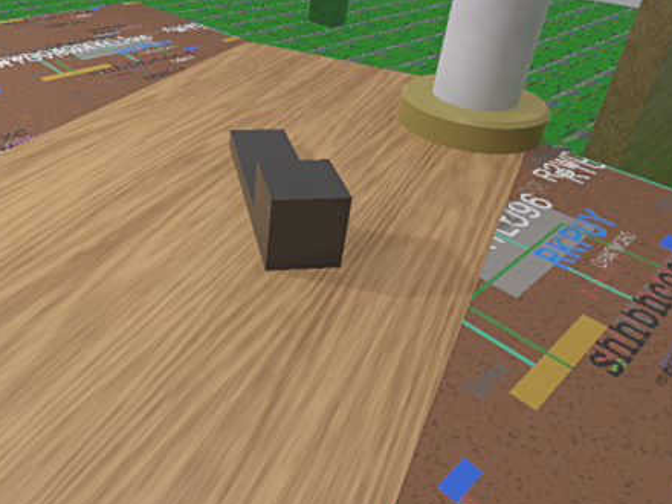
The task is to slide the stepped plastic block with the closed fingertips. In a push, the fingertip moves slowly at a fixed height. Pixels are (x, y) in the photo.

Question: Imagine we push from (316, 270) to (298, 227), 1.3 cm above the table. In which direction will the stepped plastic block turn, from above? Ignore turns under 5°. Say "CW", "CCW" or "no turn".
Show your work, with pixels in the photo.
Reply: In the photo, it goes mostly up.
The center of mass is at (284, 192).
The push's line passes through the center of mass.
Pushing up, through the center of mass, slides it with almost no turn.
Answer: no turn
